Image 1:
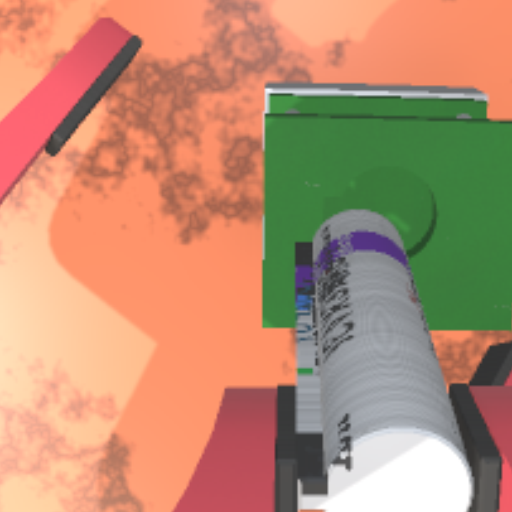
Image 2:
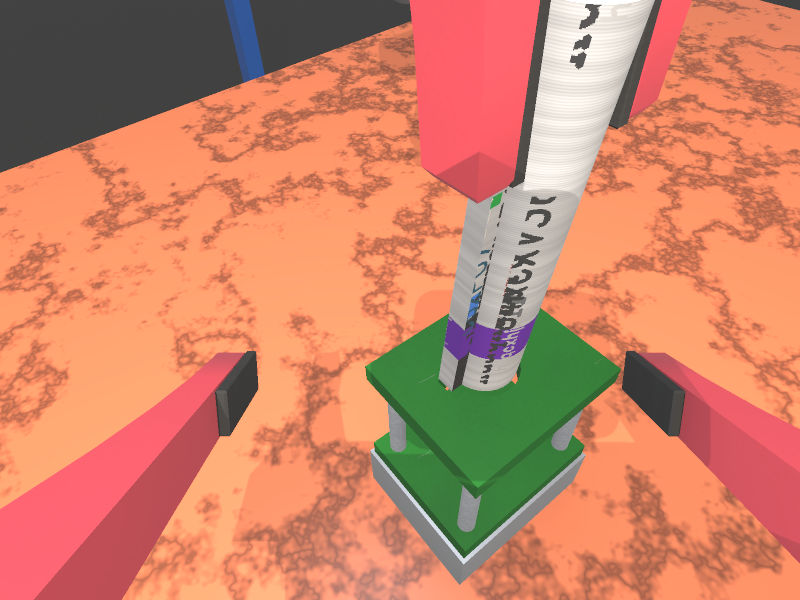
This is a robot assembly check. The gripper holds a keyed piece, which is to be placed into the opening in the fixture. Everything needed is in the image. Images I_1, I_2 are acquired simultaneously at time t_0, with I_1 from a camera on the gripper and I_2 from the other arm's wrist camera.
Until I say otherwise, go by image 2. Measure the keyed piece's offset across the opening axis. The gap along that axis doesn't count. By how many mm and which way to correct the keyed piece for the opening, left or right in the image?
0.6 mm right

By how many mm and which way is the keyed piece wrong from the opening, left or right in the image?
0.6 mm left

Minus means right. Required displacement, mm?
-0.6 mm

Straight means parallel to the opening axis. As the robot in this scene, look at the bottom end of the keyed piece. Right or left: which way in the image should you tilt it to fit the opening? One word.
right

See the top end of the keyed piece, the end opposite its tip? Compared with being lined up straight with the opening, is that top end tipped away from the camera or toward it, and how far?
Toward the camera, 3.1 degrees.

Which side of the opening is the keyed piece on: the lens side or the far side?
the lens side

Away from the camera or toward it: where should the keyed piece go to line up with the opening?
Away from it
